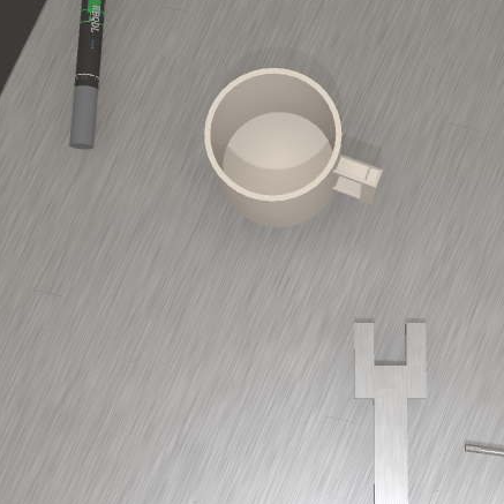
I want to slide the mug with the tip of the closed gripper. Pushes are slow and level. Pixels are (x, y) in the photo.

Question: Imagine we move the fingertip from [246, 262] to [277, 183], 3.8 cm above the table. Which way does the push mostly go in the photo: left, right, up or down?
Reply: up

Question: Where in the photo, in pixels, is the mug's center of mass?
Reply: [285, 157]

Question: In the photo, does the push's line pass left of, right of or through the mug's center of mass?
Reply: Through it

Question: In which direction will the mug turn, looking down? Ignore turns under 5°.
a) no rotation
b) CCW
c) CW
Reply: a
